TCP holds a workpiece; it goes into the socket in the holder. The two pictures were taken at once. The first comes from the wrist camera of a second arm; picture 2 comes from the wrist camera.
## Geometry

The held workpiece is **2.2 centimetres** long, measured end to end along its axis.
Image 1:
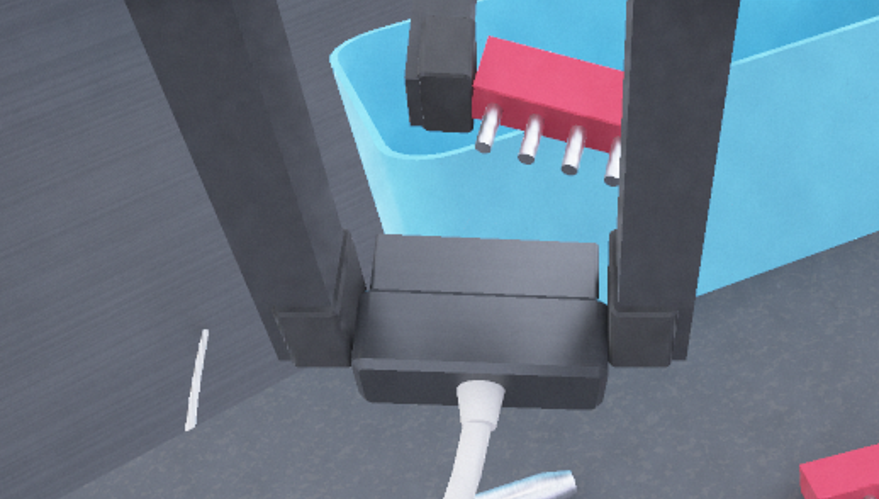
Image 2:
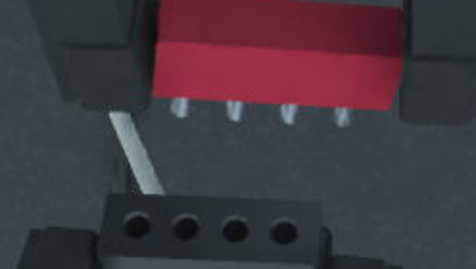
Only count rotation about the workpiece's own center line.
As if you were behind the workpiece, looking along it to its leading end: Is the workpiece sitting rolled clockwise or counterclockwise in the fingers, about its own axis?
counterclockwise
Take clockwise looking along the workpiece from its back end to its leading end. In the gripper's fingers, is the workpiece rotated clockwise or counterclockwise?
counterclockwise
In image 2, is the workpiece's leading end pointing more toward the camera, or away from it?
away
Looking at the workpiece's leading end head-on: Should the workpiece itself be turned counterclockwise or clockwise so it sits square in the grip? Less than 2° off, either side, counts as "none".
counterclockwise
